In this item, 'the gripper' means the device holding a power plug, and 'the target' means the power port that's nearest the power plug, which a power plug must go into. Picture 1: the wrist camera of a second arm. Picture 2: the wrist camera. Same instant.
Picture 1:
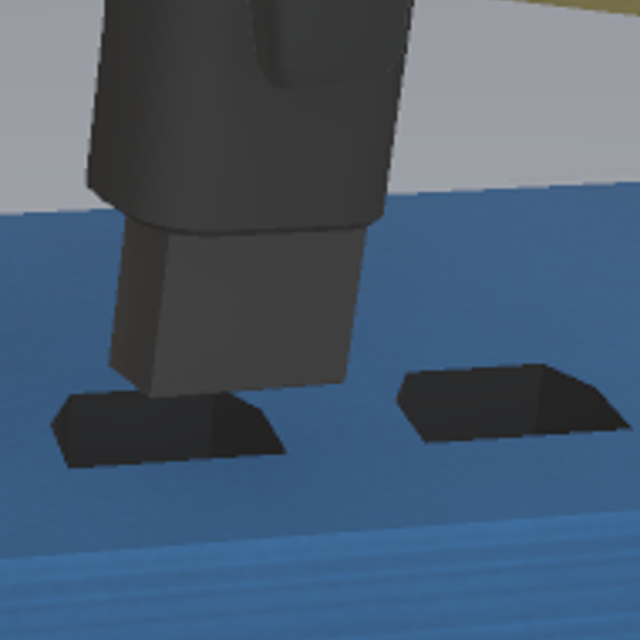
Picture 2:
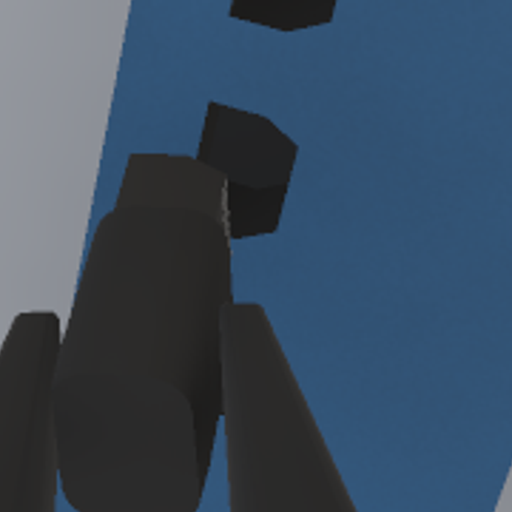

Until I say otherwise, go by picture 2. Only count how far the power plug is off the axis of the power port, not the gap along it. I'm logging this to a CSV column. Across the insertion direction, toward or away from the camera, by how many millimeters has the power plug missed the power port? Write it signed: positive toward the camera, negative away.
-3

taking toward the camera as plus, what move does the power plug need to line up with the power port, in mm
+3 mm

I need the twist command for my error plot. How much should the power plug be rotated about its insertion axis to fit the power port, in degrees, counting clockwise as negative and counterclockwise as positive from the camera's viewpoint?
-14°

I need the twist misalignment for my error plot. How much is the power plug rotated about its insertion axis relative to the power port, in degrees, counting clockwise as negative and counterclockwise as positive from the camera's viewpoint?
14°

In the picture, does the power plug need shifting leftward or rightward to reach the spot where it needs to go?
It needs shifting rightward.

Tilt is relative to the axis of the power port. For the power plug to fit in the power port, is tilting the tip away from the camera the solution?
Yes

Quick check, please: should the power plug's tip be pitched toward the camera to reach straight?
No

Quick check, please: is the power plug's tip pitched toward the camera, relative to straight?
Yes

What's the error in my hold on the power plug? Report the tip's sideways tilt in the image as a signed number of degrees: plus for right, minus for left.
-7°

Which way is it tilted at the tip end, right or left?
left

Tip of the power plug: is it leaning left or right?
Left.
